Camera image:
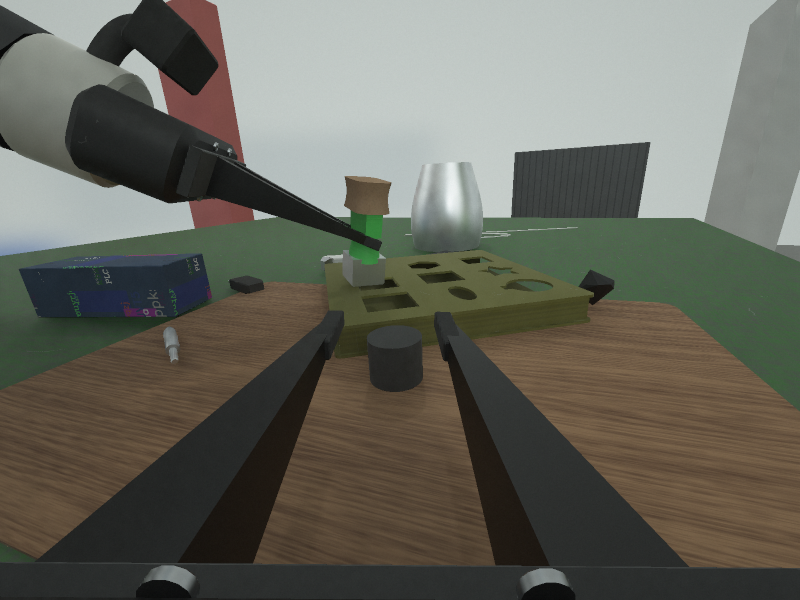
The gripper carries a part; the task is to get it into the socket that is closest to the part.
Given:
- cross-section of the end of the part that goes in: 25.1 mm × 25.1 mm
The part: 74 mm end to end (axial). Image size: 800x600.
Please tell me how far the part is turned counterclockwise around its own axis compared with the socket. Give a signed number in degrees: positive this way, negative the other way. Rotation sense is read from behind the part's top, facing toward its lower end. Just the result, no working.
12

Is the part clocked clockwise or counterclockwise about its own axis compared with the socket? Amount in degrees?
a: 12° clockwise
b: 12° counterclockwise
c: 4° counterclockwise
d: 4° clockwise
b

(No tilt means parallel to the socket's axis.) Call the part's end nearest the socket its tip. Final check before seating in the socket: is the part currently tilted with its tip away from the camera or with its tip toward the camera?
It is tilted with its tip 6° away from the camera.

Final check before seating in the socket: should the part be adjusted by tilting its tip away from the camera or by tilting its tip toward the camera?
It should be adjusted by tilting its tip 6° toward the camera.

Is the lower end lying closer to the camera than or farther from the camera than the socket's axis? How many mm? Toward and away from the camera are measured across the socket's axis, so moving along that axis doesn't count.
Unclear from this view: somewhere between 5 mm closer and 7 mm farther. I'd look again from closer, or from another side.

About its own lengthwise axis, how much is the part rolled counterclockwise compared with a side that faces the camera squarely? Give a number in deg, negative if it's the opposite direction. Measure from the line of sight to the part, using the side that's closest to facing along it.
20

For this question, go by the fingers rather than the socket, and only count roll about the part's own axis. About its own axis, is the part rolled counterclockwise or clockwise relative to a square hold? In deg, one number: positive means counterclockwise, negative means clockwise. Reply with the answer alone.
13

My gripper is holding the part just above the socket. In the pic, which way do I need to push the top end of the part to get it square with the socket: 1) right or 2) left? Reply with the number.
2

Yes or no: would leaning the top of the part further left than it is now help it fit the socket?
yes

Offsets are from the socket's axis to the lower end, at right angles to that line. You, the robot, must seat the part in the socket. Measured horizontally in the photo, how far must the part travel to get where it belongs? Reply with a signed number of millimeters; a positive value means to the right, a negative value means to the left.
+11 mm

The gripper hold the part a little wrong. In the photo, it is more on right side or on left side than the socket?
Left side
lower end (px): (362, 280)
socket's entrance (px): (377, 283)
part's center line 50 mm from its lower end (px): (365, 214)
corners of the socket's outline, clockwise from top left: (357, 280), (391, 277), (399, 286), (361, 290)
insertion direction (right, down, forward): [0.04, 0.95, 0.32]
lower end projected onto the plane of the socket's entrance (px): (363, 284)
